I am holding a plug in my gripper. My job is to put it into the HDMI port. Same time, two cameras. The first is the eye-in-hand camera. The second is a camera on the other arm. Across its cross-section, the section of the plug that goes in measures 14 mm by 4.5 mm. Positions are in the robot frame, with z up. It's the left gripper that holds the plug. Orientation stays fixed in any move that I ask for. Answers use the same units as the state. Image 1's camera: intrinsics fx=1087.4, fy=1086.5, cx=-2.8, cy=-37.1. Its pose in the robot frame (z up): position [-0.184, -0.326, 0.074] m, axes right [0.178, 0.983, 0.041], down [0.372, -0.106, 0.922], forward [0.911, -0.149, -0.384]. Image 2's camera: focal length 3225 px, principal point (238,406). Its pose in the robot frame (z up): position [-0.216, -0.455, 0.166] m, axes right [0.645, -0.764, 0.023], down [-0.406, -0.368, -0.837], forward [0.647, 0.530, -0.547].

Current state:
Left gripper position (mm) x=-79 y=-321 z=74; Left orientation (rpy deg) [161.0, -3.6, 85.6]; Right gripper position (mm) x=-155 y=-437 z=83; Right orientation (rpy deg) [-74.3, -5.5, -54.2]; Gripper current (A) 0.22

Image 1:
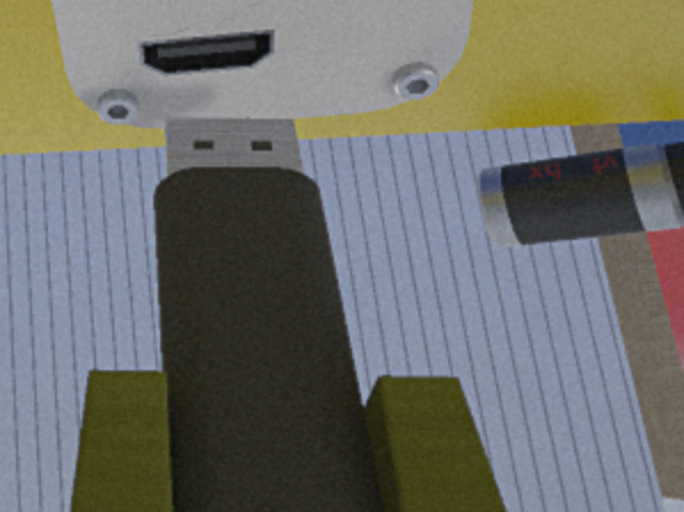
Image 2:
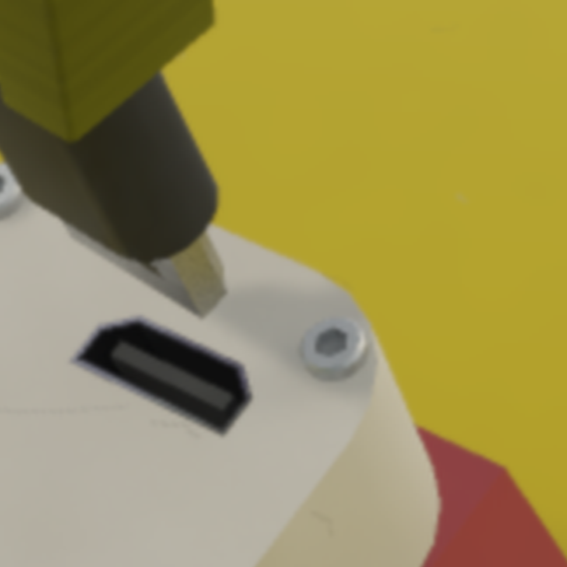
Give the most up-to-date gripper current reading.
0.22 A

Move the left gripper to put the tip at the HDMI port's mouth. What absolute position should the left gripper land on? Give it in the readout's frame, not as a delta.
x=-79 y=-322 z=65
